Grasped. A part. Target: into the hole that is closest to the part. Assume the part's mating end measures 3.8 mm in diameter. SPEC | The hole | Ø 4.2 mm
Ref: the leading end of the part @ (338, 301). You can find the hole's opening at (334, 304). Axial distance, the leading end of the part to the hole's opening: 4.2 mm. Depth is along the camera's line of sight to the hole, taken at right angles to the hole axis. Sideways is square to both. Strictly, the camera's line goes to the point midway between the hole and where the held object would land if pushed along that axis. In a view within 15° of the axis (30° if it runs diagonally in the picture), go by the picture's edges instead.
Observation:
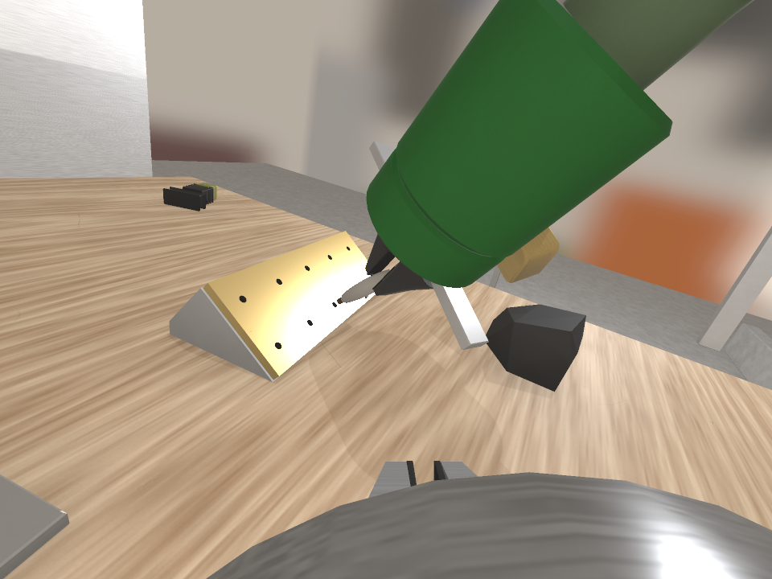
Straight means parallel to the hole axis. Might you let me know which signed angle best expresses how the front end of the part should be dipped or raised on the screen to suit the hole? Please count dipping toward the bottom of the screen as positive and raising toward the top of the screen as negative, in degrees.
+7.3°
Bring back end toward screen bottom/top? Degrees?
Toward screen top, 7.3°
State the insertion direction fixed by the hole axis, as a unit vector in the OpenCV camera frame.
[-0.72, 0.50, 0.47]
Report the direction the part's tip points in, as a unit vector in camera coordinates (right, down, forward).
[-0.79, 0.40, 0.47]
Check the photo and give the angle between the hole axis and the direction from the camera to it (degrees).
53.7°
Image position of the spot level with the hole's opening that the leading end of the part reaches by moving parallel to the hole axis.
(334, 304)
